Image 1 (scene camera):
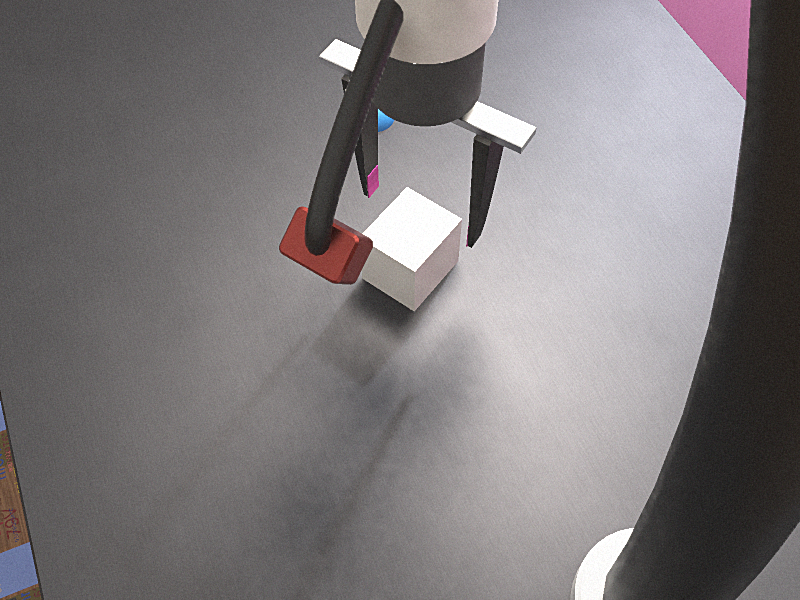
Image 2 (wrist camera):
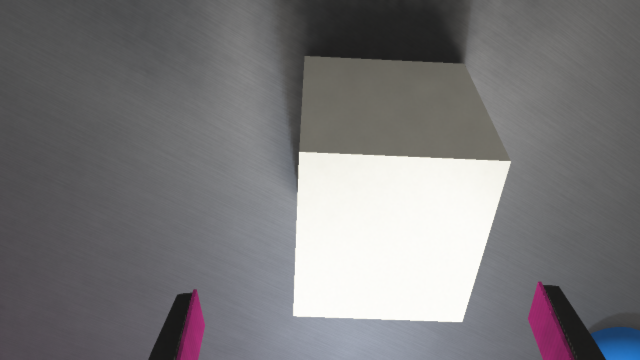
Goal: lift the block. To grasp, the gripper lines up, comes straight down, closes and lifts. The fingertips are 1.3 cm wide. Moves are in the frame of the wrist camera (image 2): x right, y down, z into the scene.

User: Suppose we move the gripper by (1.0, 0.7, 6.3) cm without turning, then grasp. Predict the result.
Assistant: The fingers miss it, and close on air.

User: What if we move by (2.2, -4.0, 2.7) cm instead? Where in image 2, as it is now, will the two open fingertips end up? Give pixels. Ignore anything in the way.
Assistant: (301, 143) and (576, 135)

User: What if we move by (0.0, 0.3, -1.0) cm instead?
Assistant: (191, 329) and (549, 322)

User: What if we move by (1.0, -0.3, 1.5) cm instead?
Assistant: (253, 282) and (551, 275)

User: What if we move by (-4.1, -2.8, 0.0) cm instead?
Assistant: (27, 188) and (356, 179)
